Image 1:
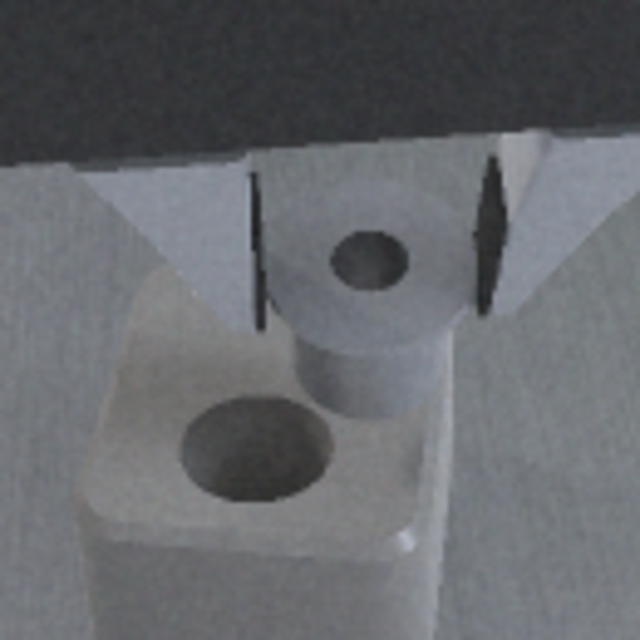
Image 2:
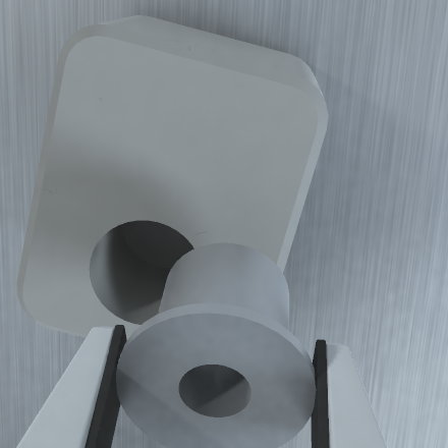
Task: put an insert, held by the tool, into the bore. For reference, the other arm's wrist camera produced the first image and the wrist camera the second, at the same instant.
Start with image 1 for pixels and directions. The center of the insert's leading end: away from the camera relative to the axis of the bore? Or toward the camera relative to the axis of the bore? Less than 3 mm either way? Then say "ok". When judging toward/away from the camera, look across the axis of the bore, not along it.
Away
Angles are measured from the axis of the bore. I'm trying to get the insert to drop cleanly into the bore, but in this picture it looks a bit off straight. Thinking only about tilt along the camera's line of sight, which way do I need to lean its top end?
Away from the camera
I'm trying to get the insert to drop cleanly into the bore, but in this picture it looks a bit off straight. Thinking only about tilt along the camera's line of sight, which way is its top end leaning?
Toward the camera
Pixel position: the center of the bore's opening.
[256, 447]
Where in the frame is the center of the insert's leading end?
[368, 357]
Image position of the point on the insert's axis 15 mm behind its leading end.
[369, 290]
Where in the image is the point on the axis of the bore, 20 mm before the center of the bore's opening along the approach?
[250, 340]
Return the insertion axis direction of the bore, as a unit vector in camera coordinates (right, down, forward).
[0.04, 0.81, 0.59]
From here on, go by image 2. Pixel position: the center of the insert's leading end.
[226, 294]
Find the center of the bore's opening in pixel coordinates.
[145, 274]
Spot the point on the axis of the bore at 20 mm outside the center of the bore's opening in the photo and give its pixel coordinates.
[122, 327]
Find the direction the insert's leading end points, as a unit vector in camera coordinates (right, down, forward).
[0.07, -0.46, 0.89]
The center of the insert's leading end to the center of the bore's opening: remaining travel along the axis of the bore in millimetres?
12.4 mm
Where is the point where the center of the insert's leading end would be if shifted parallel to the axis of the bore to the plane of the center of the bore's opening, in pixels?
[231, 263]
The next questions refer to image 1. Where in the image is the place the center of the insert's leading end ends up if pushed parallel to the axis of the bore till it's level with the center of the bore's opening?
[369, 423]
